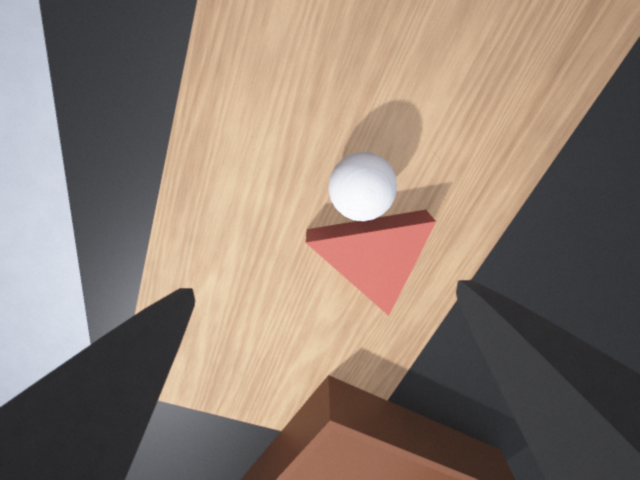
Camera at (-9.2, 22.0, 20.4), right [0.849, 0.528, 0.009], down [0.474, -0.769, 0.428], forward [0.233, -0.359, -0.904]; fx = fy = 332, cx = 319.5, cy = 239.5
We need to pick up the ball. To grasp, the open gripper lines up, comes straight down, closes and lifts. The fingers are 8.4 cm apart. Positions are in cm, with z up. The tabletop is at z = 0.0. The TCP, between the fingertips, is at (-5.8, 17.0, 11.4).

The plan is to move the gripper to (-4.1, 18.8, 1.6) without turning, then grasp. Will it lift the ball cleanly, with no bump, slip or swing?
Yes.
